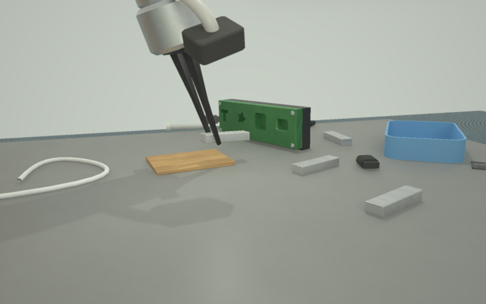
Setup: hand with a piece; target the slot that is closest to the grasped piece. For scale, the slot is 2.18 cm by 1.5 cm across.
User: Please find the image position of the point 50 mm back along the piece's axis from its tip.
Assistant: (212, 137)

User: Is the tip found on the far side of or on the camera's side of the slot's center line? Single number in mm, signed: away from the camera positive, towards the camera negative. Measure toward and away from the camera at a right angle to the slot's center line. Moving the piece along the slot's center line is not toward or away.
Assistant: -8.2

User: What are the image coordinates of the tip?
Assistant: (246, 135)

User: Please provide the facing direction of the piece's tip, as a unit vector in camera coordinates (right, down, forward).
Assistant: [0.87, -0.08, 0.49]

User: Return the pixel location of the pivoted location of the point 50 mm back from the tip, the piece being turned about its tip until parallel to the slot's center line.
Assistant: (215, 140)

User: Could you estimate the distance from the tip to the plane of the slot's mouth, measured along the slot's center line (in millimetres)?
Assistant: 75.5 mm

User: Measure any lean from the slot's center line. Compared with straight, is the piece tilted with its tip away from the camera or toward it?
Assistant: It's tilted with its tip toward the camera.

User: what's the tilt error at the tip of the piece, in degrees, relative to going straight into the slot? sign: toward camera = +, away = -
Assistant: +8°

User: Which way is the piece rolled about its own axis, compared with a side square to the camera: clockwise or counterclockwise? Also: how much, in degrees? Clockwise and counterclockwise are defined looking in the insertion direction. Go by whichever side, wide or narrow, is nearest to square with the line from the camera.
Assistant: Unclear from this view: probably between 22° clockwise and 6° counterclockwise. I'd look again from closer, or from another side.

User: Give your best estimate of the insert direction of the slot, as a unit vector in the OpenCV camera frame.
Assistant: [0.78, -0.17, 0.61]

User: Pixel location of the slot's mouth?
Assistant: (281, 125)

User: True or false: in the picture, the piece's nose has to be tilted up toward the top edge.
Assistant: True

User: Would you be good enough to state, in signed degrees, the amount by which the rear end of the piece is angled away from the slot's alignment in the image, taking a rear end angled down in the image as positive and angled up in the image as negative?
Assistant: -6°

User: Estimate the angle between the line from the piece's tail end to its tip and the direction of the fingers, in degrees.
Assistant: 68°

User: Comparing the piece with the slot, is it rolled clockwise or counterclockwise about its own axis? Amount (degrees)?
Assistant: Unclear from this view: somewhere between 6° clockwise and 22° counterclockwise. A closer look or another angle would help.

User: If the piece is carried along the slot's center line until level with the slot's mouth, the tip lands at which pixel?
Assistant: (286, 127)
